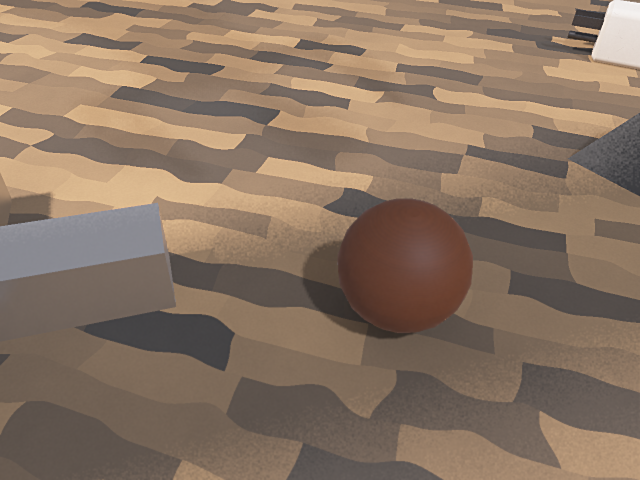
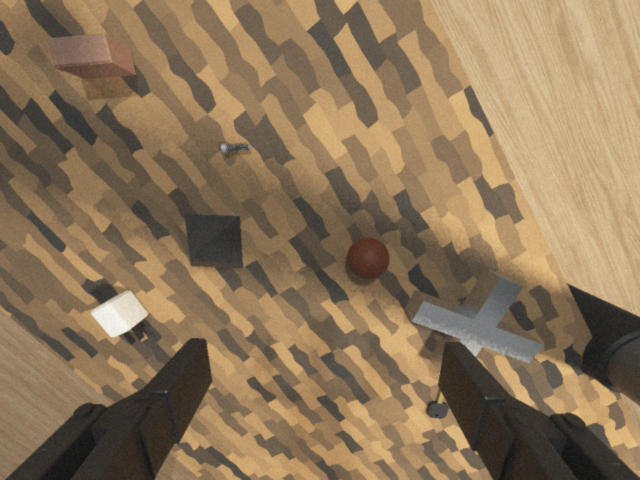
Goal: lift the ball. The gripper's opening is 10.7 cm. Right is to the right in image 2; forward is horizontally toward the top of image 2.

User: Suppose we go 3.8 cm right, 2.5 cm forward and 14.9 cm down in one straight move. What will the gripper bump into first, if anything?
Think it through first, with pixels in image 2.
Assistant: Path of the gripper's tip: [324, 362] to [362, 232]
Height above the table: 15.6 cm to 0.7 cm
Nothing is in the way.
Answer: Nothing
